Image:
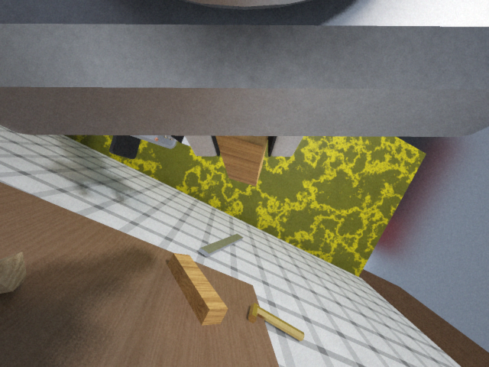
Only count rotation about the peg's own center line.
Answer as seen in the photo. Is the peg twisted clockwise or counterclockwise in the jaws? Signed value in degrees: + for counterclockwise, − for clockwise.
-17.1
